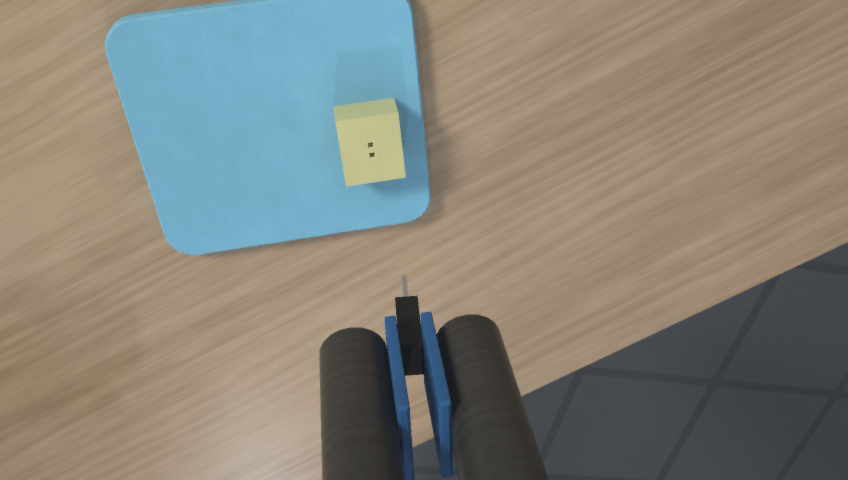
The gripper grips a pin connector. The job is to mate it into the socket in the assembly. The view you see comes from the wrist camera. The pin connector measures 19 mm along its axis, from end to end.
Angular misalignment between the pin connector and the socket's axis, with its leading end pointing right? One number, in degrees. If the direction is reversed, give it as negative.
4

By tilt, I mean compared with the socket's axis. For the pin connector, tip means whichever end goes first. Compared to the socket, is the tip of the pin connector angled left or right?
Right.

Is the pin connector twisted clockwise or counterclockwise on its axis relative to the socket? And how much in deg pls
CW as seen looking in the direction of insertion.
3 degrees clockwise

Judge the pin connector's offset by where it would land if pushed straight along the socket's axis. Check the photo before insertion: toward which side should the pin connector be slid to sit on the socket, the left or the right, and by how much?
The left, 1 mm

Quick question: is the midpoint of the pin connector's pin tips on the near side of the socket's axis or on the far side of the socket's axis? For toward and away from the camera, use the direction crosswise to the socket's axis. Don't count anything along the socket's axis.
near side

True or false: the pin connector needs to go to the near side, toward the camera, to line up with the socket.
False

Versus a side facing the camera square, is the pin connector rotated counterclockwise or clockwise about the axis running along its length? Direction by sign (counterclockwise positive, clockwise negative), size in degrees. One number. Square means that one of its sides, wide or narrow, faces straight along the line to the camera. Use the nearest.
-1

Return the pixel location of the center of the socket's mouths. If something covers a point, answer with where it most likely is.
(371, 150)

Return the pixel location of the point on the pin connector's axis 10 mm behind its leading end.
(408, 320)

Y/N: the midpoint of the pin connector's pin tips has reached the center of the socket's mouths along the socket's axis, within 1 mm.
no

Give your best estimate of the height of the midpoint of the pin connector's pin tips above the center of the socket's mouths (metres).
0.056

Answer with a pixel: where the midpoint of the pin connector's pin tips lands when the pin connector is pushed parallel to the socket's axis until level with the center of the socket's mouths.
(372, 138)

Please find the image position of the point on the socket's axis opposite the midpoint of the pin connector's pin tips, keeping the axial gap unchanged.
(403, 298)

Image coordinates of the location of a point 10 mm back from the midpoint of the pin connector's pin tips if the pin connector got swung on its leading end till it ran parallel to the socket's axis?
(412, 320)

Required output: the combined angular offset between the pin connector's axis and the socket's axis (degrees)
4
